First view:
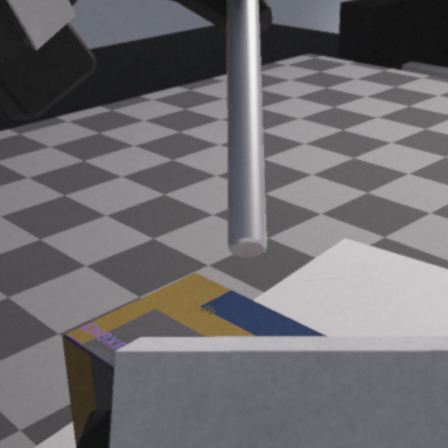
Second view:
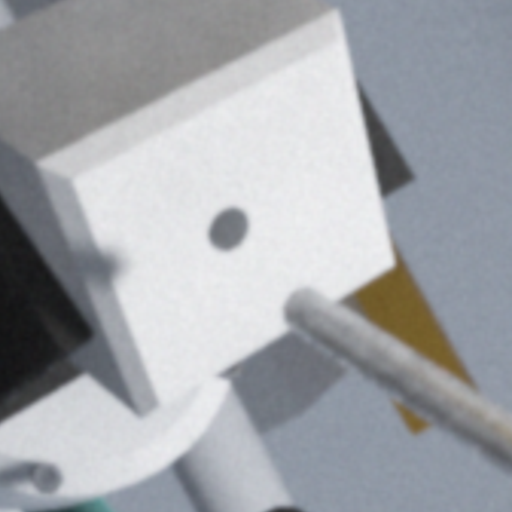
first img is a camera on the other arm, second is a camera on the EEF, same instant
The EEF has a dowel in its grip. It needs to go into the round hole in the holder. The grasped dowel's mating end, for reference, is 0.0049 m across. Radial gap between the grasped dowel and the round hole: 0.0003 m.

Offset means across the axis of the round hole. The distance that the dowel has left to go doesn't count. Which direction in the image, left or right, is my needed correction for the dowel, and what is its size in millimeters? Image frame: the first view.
Right, 3.2 mm
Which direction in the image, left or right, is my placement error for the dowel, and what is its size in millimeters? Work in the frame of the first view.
Left, 3.2 mm
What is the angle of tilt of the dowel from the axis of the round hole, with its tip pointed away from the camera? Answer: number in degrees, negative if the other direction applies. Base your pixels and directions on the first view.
-2
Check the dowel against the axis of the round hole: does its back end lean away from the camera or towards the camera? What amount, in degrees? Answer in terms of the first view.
Away, 2 deg
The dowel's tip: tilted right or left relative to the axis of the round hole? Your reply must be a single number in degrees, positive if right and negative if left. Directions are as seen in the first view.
0
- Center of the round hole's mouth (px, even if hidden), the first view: (277, 382)
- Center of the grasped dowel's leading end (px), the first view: (247, 249)
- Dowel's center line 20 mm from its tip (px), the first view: (244, 122)
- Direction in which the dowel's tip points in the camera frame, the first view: [-0.01, 0.86, -0.50]
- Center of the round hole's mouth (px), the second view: (228, 229)
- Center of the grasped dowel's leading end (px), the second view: (299, 306)
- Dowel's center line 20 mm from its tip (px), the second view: (423, 388)
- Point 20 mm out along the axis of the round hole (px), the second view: (341, 307)
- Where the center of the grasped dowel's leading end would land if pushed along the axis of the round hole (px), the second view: (204, 239)
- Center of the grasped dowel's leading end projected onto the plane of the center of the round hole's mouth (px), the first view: (250, 383)
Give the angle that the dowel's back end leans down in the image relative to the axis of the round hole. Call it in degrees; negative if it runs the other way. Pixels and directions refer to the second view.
-1
